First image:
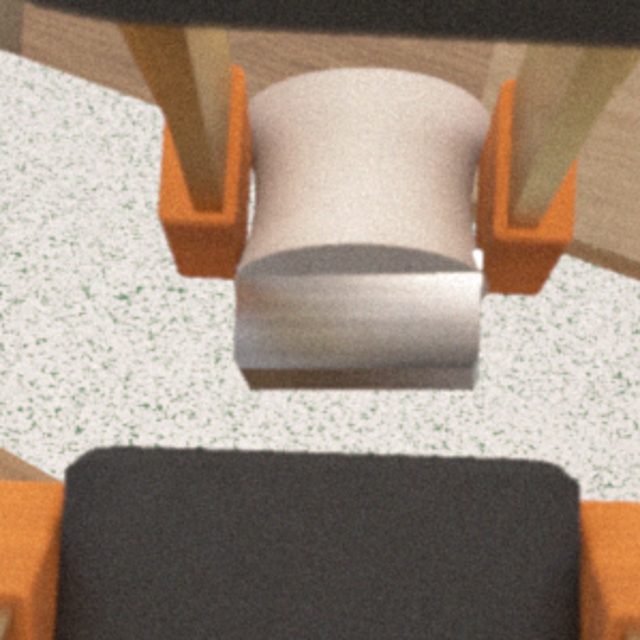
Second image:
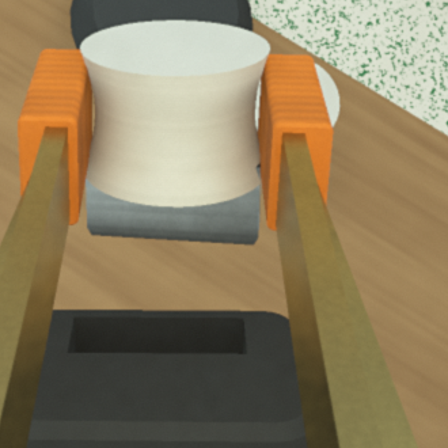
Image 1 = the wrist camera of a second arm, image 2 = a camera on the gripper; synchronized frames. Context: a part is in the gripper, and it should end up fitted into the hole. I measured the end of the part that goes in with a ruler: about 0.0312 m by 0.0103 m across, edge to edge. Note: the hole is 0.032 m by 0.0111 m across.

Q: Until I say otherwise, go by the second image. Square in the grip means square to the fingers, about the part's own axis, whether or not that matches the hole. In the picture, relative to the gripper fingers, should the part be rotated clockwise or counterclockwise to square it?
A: It should be rotated counterclockwise.

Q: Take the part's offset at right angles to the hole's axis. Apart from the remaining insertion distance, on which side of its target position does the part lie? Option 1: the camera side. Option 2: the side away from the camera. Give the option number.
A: 2

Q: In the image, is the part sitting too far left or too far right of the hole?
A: Right

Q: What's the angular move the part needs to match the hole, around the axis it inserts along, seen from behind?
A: 6 degrees counterclockwise

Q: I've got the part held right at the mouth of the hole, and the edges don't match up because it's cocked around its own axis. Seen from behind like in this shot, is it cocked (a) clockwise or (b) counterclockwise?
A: a

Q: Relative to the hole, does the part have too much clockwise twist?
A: Yes.
